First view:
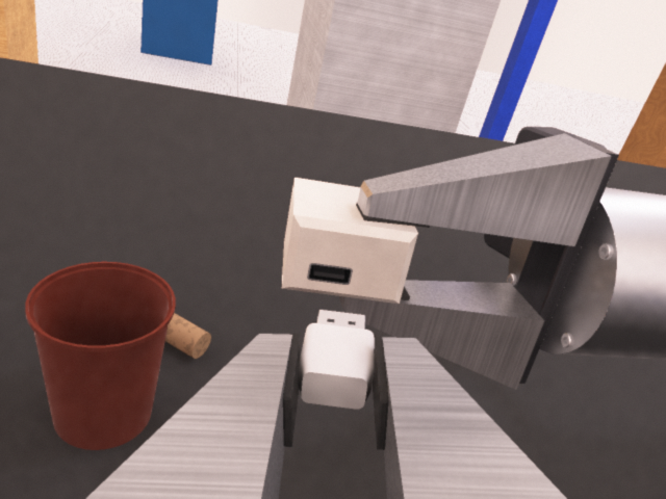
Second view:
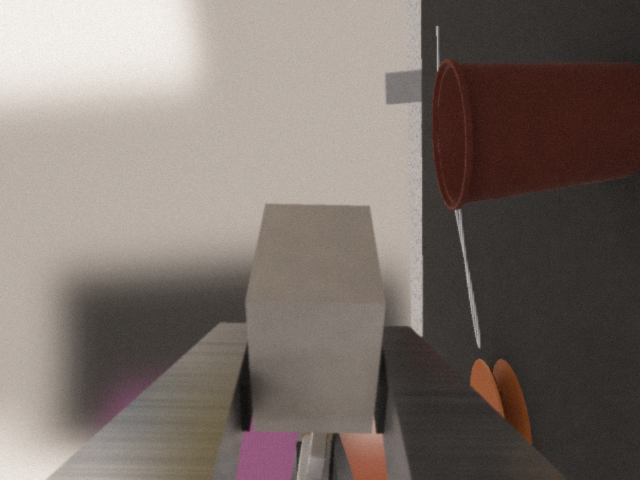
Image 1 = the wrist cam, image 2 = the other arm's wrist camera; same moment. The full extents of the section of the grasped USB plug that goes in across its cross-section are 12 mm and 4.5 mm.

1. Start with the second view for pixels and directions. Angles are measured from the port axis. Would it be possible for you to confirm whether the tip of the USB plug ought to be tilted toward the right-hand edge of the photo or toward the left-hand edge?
It ought to be tilted toward the left-hand edge.
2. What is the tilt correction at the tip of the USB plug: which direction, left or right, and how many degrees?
Left, 5.1°
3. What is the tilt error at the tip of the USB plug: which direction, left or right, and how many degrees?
Right, 5.1°
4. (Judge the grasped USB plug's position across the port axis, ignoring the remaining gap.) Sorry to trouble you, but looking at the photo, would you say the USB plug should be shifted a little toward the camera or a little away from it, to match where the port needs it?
away
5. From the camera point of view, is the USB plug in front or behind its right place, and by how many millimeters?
In front, 1.3 mm
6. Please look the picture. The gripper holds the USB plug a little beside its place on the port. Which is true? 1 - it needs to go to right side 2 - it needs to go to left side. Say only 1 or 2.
1
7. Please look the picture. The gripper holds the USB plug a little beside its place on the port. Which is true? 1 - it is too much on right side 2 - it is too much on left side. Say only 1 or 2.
2
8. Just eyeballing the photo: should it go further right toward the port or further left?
It should go further right.
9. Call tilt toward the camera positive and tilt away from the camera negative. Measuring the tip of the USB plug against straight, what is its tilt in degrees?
+7.5°
